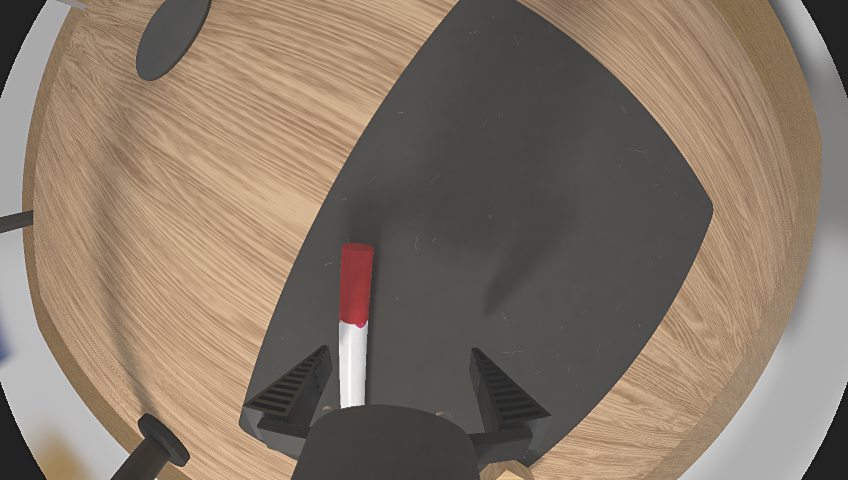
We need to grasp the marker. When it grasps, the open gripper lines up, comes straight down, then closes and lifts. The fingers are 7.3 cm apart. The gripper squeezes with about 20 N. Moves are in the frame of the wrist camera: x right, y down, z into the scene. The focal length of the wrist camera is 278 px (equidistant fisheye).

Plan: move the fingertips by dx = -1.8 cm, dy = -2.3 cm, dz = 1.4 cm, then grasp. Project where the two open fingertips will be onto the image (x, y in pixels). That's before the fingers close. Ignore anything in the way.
[307, 308] and [435, 312]

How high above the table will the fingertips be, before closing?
0.6 cm

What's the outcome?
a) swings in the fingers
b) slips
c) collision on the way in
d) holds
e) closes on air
d

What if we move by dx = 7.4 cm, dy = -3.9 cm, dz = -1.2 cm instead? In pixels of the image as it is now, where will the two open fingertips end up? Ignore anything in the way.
[478, 292] and [609, 284]

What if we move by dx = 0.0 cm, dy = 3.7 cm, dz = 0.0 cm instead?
[338, 412] and [466, 415]

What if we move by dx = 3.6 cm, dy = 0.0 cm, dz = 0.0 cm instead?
[397, 361] and [534, 354]
